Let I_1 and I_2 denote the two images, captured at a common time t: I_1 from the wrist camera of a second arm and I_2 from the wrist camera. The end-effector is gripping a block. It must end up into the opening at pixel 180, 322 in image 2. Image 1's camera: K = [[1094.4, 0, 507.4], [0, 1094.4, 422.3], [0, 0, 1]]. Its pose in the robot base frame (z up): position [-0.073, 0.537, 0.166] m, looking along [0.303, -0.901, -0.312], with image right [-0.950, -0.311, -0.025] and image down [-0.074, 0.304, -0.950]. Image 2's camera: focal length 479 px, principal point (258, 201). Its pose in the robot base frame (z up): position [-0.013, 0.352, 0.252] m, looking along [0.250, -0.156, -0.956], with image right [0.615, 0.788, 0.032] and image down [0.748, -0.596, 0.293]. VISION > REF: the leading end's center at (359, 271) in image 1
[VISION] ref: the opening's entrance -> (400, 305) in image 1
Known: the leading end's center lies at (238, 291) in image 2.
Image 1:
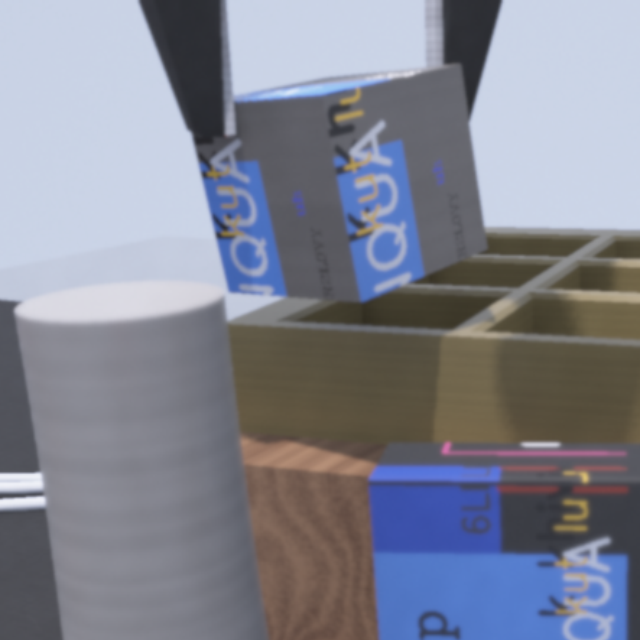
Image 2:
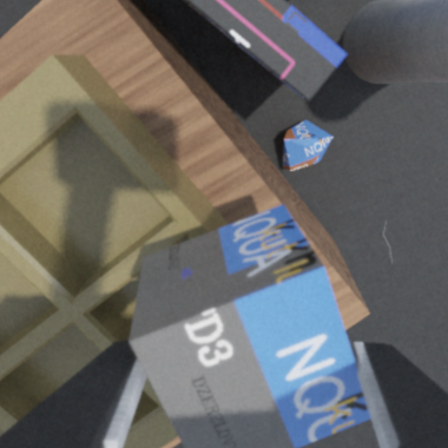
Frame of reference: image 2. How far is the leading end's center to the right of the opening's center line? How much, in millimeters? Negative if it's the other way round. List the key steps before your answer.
Leading end at (238, 291), opening at (180, 322)
Gap along the axis ≈ 14.0 mm
Pushed straight in, it lands at (238, 271)
Its miss has a component of 51.1 px to the right
Scale that way ≈ 2.99 px/mm
Offset = 51.1 / 2.99 = 17.1 mm
Answer: 17.1
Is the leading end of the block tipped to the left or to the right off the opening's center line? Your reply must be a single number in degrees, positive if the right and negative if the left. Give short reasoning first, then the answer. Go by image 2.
Leading end at (238, 291)
30 mm back along its center line: (252, 350)
If it were straight, that would be at (237, 350)
The difference has a component of 15.3 px to the right
At about 4.09 px/mm, that's 15.3 / 4.09 = 3.7 mm
Its rear end leans asin(3.7 / 30) = 7° that way, so its leading end points to the left
Answer: -7
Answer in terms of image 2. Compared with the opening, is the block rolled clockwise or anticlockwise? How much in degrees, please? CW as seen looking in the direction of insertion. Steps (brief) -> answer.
Across its leading end, its midline runs from (171, 317) to (304, 266)
Matched to the opening, that would run from (184, 334) to (294, 248)
So it's rolled about 19° clockwise
Answer: 19° clockwise
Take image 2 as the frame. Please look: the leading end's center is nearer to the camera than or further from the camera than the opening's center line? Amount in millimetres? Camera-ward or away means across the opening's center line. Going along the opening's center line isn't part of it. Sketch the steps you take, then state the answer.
Image 2: leading end at (238, 291), opening at (180, 322)
Image 1: leading end at (359, 271), opening at (400, 305)
Let g be the gap along the axis, d the offset away from image 2's camera, and s the offset to the right in image 2
s ≈ 17.1 mm
In image 2 it looks -12.3 mm out along the axis: 0.53 g + 0.84 d - 0.08 s = -12.3
In image 1 it looks 8.3 mm out along the axis: 0.98 g + 0.19 d - 0.07 s = 8.3
Solving: g = 13.9 mm, d = -21.8 mm
Answer: 21.8 mm nearer
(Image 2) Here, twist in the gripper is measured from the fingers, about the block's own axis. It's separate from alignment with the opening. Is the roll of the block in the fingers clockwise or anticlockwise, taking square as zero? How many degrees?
20° anticlockwise
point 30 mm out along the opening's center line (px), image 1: (394, 187)
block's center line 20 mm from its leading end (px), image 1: (343, 184)
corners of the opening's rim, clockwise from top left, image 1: (283, 320), (360, 286), (507, 292), (449, 328)
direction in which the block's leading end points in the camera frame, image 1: [0.14, 0.92, 0.36]
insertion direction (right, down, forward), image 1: [0.03, 0.95, 0.31]
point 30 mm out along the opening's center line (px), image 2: (166, 380)
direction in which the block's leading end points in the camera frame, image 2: [-0.16, -0.30, 0.94]
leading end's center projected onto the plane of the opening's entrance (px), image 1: (363, 330)
